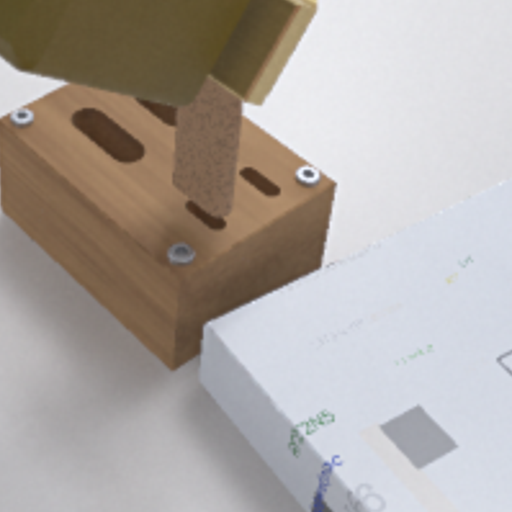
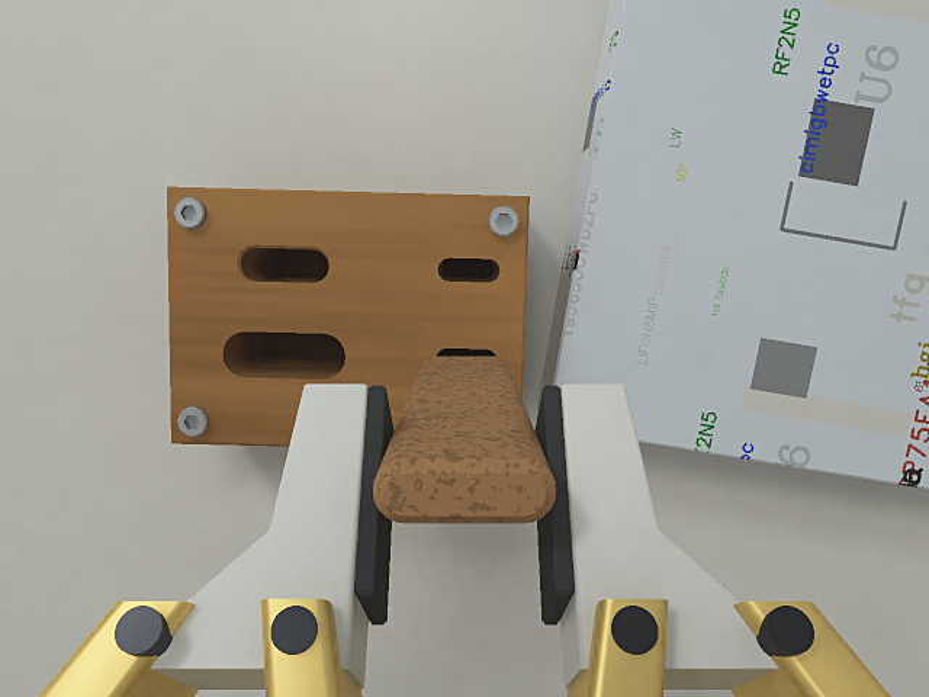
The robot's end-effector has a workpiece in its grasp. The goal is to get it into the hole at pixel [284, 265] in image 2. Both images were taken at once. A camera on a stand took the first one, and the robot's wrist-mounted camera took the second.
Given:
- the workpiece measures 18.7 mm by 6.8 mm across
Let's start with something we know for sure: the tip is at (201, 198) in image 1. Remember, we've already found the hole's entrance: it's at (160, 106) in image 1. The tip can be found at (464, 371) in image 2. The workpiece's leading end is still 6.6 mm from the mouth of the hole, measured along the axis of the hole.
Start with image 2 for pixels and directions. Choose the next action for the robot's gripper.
Move the workpiece 38.7 mm left and 22.0 mm up in the image. Then slide it straight in.
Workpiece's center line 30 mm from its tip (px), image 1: (209, 108)
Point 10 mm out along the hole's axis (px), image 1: (162, 78)
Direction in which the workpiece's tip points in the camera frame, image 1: [0.01, 0.74, 0.67]
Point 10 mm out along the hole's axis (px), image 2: (272, 265)
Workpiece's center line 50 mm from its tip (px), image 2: (464, 420)
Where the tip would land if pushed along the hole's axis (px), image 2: (464, 367)
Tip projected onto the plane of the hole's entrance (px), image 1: (200, 216)
